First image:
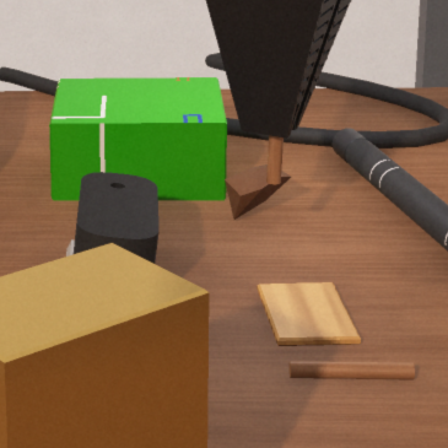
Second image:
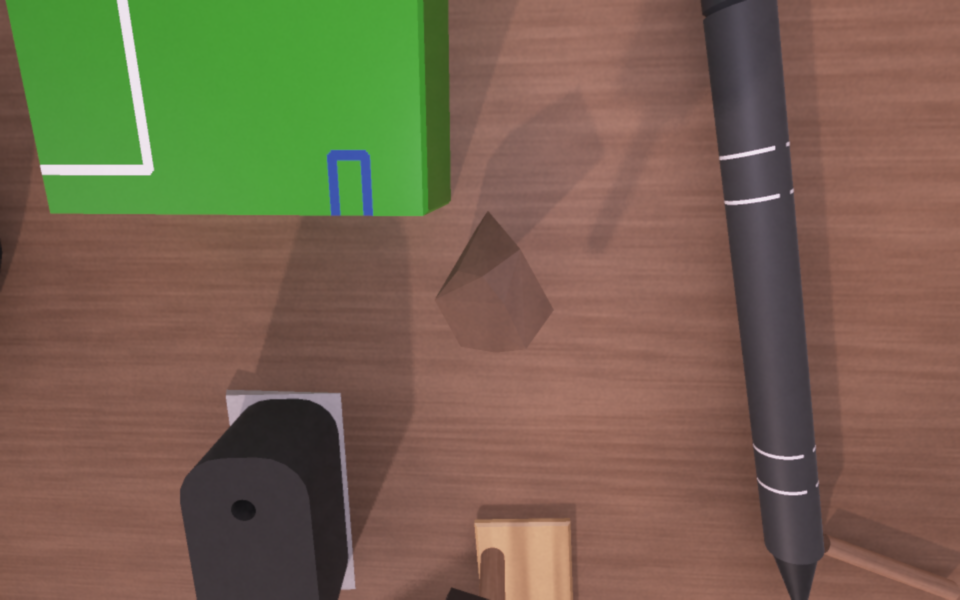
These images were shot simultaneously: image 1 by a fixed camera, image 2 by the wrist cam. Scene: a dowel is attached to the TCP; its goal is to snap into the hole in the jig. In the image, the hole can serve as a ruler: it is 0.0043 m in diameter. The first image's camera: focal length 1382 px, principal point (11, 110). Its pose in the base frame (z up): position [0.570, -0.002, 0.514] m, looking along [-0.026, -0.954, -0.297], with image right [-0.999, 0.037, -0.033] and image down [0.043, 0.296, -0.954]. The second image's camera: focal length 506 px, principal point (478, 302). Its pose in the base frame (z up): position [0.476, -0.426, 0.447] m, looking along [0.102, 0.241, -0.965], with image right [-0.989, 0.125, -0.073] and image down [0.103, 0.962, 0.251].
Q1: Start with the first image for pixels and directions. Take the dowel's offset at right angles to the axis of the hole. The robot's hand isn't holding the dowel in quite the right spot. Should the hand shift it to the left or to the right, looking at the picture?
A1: It should shift it to the left.
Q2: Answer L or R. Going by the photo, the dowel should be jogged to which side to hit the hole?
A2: L
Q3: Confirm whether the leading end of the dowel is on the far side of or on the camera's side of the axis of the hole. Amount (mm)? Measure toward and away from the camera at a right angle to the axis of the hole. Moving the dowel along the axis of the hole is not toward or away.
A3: camera's side, 1.1 mm
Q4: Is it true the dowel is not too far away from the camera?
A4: Yes
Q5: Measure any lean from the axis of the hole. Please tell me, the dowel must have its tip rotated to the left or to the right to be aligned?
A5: To the left.
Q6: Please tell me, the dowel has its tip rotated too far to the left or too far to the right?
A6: Too far to the right.
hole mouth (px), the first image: (117, 185)
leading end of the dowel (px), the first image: (273, 182)
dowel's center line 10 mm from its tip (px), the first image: (275, 148)
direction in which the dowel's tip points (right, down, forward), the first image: [0.00, 0.96, 0.29]
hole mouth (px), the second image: (243, 510)
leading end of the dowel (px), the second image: (492, 557)
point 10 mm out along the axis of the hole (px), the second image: (217, 551)
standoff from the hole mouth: 7.9 mm
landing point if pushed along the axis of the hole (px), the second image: (489, 525)
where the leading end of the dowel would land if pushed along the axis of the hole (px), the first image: (269, 208)
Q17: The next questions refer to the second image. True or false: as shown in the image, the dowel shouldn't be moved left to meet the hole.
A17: False
